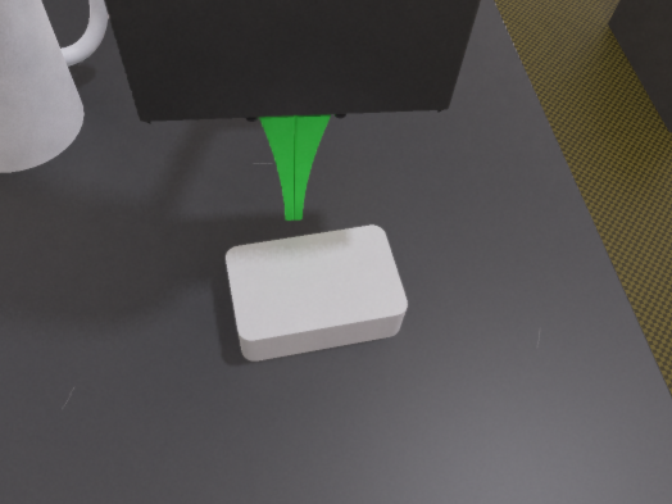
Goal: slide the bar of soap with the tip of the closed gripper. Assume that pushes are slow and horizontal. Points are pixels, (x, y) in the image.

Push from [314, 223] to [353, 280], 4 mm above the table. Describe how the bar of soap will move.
It slides, and turns clockwise by about 25° (seen from above).
